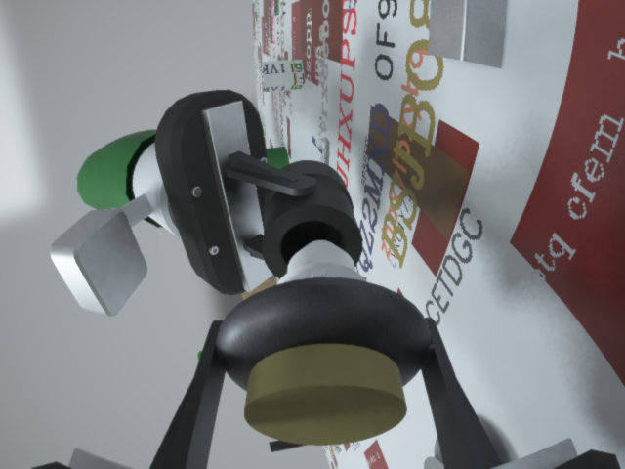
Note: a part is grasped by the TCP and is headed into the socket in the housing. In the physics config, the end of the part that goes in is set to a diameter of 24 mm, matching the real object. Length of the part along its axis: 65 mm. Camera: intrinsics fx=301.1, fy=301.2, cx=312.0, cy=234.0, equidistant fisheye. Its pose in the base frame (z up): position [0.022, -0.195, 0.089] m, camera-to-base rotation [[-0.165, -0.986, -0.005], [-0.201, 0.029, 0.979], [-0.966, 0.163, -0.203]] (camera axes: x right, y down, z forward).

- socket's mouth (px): (312, 250)
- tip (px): (320, 255)
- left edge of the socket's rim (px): (281, 254)
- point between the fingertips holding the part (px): (323, 328)
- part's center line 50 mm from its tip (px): (324, 369)
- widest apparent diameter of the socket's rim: 64 px
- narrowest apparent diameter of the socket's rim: 52 px
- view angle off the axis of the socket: 36 deg
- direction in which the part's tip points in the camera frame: [0.00, -0.54, 0.84]
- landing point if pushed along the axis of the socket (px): (320, 250)

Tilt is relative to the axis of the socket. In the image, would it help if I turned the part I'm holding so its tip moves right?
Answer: No

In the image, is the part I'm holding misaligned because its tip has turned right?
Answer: Yes

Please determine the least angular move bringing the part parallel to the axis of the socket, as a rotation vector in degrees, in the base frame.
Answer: [3, -2, 0]

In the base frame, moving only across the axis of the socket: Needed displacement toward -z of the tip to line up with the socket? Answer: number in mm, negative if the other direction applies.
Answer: -2.7

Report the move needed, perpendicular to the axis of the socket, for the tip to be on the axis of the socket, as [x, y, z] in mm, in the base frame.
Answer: [0.4, 0.4, 2.7]

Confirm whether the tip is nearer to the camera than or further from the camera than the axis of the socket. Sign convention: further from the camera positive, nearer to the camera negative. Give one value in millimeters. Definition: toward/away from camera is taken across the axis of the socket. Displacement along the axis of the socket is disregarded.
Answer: 0.4

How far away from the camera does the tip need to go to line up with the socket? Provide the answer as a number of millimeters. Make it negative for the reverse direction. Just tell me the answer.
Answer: -0.4
